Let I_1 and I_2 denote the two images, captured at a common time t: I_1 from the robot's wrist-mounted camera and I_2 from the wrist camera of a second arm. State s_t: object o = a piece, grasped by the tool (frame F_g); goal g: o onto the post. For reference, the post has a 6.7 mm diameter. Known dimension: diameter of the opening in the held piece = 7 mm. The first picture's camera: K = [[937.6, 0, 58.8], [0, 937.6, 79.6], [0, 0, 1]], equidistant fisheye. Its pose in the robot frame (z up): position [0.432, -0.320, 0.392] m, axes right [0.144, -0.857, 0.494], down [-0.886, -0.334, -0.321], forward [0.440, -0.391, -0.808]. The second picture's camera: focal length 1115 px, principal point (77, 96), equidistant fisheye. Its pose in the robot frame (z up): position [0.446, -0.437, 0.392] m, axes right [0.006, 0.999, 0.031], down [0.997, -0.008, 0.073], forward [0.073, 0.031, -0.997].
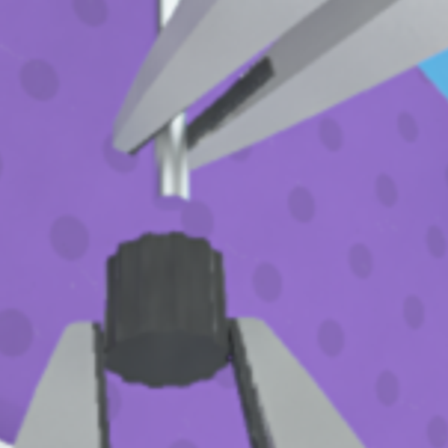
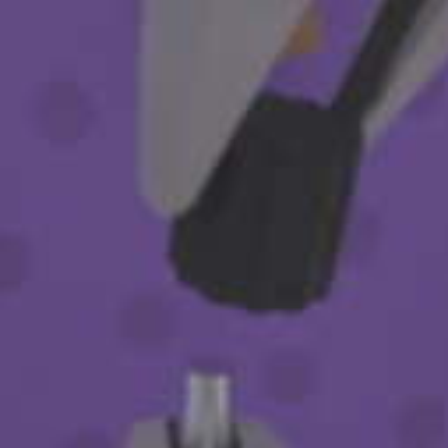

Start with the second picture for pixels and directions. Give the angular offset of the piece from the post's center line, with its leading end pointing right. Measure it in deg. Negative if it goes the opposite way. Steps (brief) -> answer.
Leading end at (251, 267)
10 mm back along its center line: (264, 196)
If it were straight, that would be at (255, 191)
The difference has a component of 9.3 px right
At about 8.21 px/mm, that's 9.3 / 8.21 = 1.1 mm
Its rear end leans asin(1.1 / 10) = 6° that way, so its leading end points left
Final answer: -6
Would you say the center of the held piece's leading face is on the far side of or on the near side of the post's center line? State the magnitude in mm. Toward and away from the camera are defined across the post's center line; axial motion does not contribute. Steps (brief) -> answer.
The second picture: leading end at (251, 267), post at (210, 365)
The first picture: leading end at (165, 265), post at (170, 202)
Let g be the gap along the axis, d the offset away from the second picture's camera, and s the offset to the right in the second picture
s ≈ 4.5 mm
In the second picture it looks 12.3 mm out along the axis: 0.88 g + 0.48 d - 0.01 s = 12.3
In the first picture it looks -1.1 mm across the axis (right is positive): -0.74 d - 0.68 s = -1.1
Solving: g = 15.5 mm, d = -2.6 mm
Final answer: Near side, 2.6 mm
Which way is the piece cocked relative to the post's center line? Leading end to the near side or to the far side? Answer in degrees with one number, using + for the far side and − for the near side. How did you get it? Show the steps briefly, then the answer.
If it were straight, the piece would be seen about 67° from end-on
It's seen about 60° from end-on
Its rear end leans 67 - 60 = 7° to the near side, so its leading end points to the far side
Final answer: 7
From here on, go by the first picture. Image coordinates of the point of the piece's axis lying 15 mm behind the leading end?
(166, 338)
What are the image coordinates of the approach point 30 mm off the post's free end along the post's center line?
(171, 351)
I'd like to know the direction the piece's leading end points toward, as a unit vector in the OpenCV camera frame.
[0.05, -0.70, 0.71]
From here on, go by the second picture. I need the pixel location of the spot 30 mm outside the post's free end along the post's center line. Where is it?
(220, 148)
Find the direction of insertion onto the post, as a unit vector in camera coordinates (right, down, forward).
[0.00, 0.97, 0.26]
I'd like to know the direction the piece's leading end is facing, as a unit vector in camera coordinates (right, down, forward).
[-0.09, 0.92, 0.39]
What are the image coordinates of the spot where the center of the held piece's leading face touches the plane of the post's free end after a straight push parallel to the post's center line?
(244, 376)
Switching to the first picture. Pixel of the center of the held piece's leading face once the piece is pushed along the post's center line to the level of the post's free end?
(164, 189)
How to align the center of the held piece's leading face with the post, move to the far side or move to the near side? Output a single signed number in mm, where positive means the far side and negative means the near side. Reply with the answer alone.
5.1
